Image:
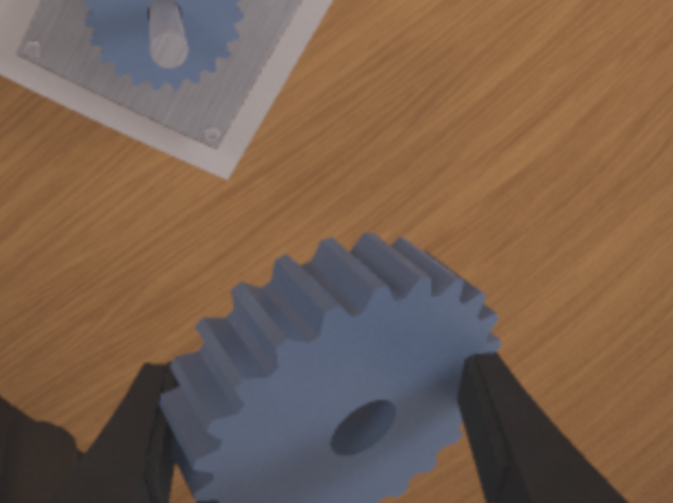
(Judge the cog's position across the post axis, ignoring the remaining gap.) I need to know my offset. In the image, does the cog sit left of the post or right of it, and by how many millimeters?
Right of it, 11 mm
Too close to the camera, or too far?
Too far.
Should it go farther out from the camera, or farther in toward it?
Farther in toward the camera, 33 mm.
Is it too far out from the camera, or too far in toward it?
Too far out from the camera, 33 mm.
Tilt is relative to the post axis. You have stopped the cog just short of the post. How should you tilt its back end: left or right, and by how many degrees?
Left, 15°
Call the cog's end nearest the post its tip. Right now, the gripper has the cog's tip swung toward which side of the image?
Left
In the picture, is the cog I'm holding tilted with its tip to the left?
Yes
